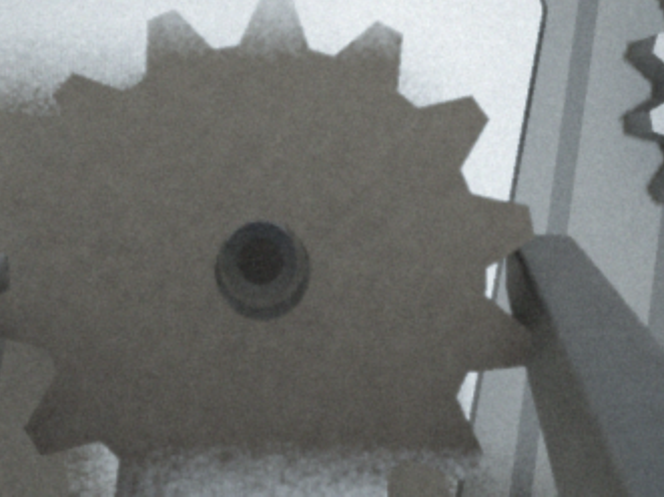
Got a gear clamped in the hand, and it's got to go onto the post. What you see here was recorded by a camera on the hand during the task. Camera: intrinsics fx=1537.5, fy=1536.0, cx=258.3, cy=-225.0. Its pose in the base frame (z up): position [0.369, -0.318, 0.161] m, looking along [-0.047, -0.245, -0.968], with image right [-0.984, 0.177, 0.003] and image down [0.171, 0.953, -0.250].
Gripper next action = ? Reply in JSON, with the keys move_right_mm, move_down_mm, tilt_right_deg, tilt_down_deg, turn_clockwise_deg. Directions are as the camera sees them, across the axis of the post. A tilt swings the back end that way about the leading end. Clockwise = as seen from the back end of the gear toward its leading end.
{"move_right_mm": -0.1, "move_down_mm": 0.1, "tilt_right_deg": 0, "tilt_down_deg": 0, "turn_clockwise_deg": 0}

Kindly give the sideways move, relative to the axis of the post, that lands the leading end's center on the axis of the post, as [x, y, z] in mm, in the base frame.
[0.1, 0.1, 0.0]

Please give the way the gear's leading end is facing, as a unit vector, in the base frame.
[0.00, 0.00, -1.00]

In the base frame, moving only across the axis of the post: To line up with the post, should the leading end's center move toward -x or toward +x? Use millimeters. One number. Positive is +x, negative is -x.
0

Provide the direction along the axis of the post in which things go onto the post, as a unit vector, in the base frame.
[0.00, 0.00, -1.00]
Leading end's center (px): [261, 261]
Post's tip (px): [259, 261]
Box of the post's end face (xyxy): [237, 237, 282, 285]
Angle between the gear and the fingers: 28°
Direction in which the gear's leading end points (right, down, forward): [0.00, 0.25, 0.97]

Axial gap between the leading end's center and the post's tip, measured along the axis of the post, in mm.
Hard to tell from nearly end-on: about 0 to 10 mm. A side view would help.
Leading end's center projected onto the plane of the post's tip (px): [261, 259]
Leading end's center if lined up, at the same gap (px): [259, 262]
